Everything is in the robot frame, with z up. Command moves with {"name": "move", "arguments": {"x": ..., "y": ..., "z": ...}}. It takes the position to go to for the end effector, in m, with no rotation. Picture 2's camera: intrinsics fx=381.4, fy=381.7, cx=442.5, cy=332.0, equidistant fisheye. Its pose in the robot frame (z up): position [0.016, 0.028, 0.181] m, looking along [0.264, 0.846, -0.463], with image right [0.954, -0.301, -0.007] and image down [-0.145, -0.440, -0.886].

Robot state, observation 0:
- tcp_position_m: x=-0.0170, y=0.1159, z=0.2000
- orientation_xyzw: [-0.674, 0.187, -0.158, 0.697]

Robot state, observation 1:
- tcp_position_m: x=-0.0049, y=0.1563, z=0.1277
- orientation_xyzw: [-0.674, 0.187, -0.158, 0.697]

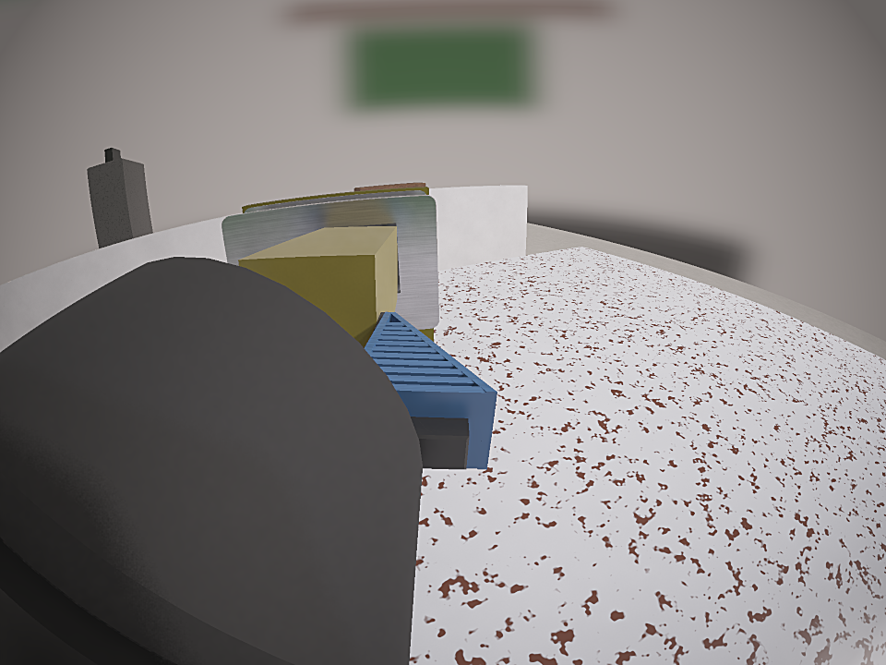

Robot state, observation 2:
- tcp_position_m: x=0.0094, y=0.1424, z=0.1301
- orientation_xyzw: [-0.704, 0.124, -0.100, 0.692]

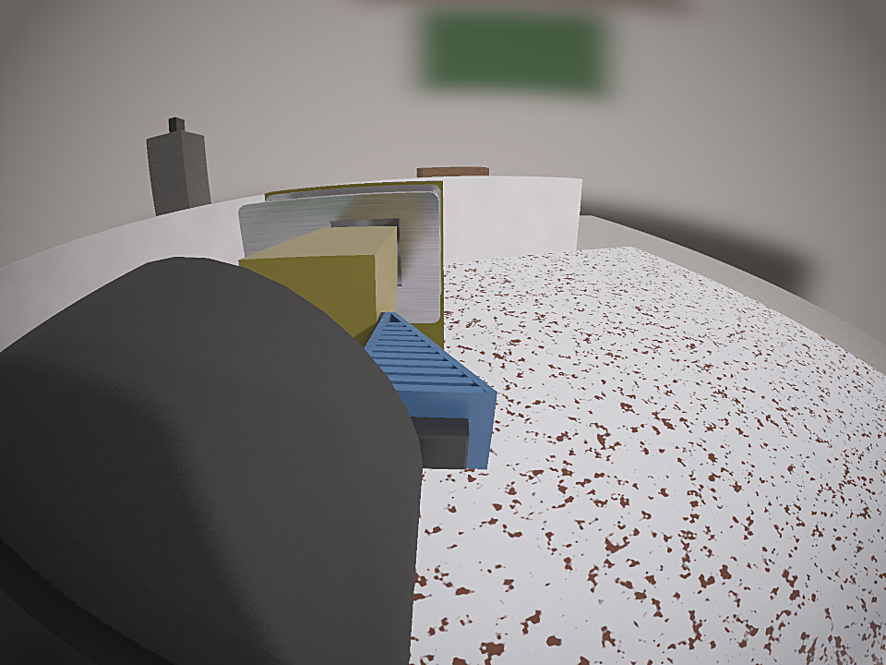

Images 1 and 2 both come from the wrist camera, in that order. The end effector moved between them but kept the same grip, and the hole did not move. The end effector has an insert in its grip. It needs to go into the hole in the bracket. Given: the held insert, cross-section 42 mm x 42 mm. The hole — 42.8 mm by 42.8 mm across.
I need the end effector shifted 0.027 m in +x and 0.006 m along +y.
{"name": "move", "arguments": {"x": 0.0364, "y": 0.1484, "z": 0.1301}}
